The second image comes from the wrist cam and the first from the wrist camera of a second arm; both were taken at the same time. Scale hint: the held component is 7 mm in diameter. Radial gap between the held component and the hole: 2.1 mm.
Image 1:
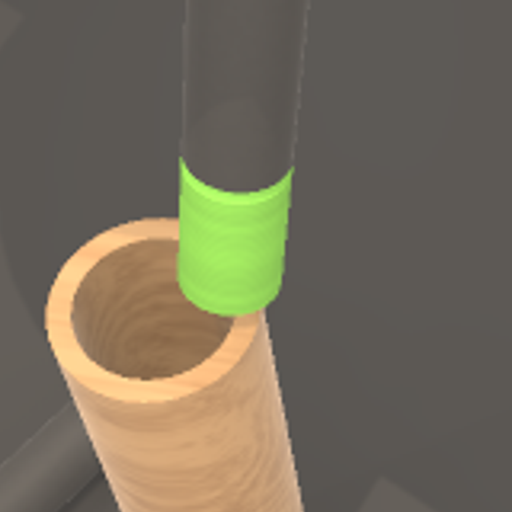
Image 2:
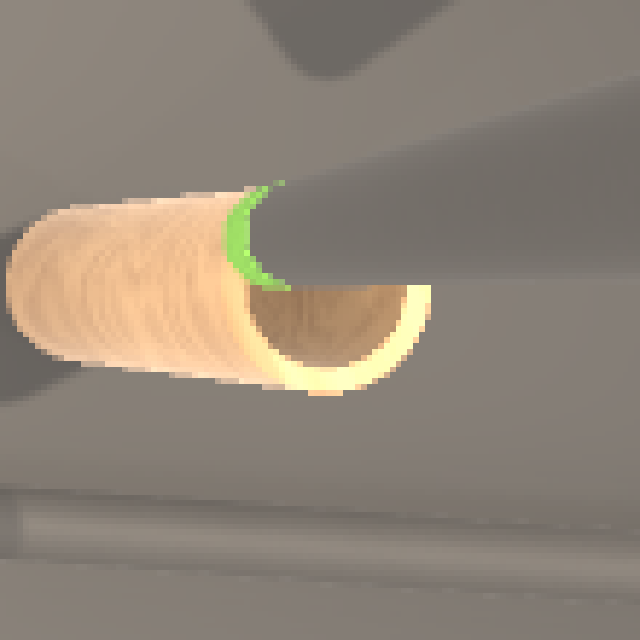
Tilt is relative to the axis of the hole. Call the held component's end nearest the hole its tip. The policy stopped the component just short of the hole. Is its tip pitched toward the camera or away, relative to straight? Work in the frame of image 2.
Its tip is pitched away from the camera.
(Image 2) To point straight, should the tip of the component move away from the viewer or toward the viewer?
toward
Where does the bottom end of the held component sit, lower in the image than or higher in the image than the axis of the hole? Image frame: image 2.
Higher
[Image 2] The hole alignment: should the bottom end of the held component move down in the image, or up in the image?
Down
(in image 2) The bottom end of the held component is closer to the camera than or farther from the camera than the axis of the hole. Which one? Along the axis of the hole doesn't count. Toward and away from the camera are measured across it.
Closer
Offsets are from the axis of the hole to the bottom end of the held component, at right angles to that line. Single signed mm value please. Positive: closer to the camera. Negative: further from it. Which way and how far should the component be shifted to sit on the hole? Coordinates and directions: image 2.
-4
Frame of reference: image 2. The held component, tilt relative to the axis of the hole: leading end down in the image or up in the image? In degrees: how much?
Down, 0.7 degrees
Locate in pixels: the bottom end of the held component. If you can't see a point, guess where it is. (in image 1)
[229, 286]
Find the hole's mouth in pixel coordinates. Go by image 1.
[153, 307]
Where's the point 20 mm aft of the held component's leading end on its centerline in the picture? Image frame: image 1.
[243, 65]
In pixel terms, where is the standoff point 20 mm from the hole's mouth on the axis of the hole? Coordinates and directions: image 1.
[101, 134]
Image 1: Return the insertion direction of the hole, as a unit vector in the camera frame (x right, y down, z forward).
[-0.01, 0.48, 0.88]
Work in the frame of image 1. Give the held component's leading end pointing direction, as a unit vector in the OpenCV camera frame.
[-0.15, 0.63, 0.76]
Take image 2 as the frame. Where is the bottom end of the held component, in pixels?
[273, 237]
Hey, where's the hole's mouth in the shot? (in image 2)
[326, 287]
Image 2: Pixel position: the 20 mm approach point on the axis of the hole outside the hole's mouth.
[461, 290]
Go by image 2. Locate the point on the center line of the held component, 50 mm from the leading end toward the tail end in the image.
[430, 212]
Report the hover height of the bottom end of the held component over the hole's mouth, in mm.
1 mm
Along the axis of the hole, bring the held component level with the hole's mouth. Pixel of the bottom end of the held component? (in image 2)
[268, 238]
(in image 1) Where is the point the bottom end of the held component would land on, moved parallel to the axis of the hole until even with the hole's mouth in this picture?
[230, 292]
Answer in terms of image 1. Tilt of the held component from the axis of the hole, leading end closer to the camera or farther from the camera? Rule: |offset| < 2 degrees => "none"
Closer
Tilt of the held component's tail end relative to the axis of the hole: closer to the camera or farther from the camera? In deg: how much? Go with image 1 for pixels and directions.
Farther, 7.7 degrees
